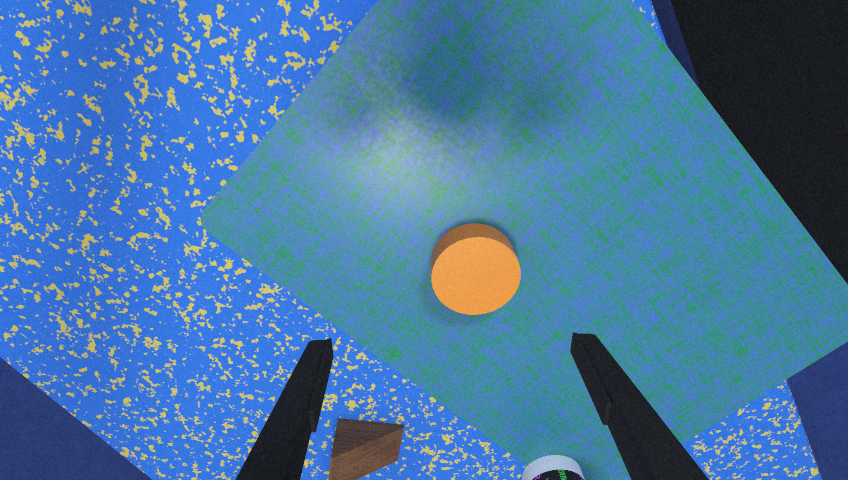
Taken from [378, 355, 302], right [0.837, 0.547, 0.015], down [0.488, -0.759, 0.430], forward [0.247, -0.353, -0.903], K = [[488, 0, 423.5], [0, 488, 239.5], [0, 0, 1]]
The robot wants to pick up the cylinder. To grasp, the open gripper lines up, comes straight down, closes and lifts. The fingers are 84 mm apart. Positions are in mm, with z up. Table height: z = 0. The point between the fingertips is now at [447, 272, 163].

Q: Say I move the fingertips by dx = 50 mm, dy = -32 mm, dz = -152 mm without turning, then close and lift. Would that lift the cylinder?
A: Yes

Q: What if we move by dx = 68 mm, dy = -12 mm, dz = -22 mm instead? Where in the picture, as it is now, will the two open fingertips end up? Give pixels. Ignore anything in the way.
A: [464, 401] and [656, 396]

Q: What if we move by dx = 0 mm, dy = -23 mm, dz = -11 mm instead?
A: [308, 369] and [524, 364]
